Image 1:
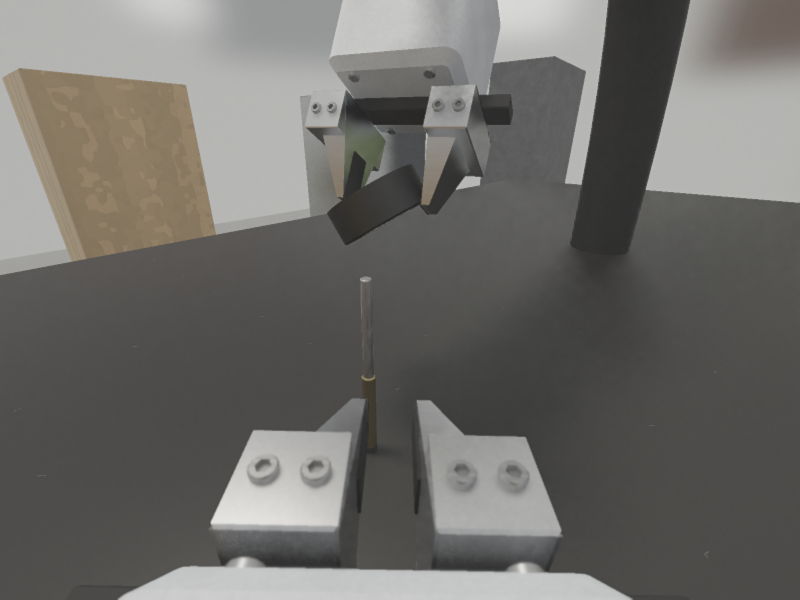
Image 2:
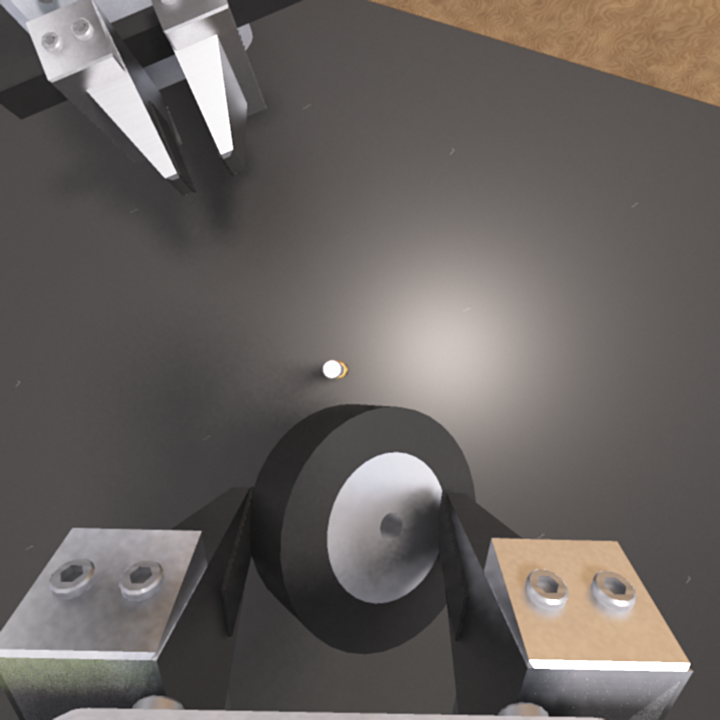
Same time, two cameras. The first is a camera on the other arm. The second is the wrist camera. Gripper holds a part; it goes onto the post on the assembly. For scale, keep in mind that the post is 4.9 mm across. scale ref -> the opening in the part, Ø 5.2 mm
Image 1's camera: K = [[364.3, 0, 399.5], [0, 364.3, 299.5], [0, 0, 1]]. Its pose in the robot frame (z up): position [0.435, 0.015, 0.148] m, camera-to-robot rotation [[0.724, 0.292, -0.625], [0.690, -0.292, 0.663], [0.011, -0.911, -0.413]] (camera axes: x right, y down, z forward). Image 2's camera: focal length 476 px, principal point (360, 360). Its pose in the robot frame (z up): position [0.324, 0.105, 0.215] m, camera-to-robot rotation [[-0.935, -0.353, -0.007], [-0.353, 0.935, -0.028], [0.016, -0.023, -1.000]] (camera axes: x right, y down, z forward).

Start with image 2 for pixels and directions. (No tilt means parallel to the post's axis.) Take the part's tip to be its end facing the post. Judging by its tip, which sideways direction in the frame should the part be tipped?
Right
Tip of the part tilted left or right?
Left
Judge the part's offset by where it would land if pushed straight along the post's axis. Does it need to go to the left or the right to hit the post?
left
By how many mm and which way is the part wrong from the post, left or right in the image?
3.9 mm right
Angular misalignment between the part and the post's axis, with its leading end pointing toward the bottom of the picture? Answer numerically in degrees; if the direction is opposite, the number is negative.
1.3
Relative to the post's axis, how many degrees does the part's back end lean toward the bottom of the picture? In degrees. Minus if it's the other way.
-1.3
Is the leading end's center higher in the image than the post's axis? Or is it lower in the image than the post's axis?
Lower
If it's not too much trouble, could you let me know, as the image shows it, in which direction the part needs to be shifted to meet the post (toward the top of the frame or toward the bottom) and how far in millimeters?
Toward the top of the frame, 30.0 mm
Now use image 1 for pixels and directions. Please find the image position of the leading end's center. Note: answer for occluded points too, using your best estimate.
(387, 222)
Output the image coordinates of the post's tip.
(365, 278)
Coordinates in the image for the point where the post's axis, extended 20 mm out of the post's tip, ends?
(364, 230)
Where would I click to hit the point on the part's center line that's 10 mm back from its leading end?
(377, 202)
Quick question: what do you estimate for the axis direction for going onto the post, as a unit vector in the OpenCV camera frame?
[-0.01, 0.91, 0.41]
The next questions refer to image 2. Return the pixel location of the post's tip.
(332, 369)
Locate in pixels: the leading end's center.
(346, 507)
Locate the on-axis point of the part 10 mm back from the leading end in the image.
(372, 518)
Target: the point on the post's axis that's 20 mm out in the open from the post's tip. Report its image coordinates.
(328, 368)
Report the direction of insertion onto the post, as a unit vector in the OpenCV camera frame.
[-0.02, 0.02, 1.00]
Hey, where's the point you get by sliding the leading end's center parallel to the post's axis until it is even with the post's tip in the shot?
(347, 488)
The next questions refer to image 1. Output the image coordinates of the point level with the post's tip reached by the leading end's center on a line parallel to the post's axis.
(387, 256)
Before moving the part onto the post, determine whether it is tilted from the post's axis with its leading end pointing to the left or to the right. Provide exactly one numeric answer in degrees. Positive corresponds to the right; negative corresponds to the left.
28.7
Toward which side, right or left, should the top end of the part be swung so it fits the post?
right
